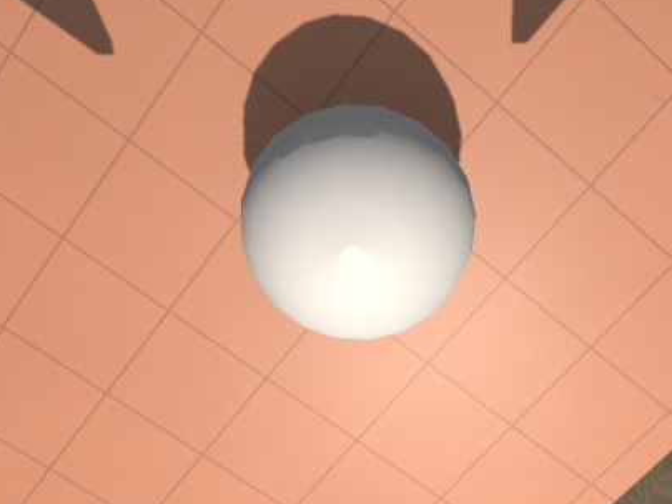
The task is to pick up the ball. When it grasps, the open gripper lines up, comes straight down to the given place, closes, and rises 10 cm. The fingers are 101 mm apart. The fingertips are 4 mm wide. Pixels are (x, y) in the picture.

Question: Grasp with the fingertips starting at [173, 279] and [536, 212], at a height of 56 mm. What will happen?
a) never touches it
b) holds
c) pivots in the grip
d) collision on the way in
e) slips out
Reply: e
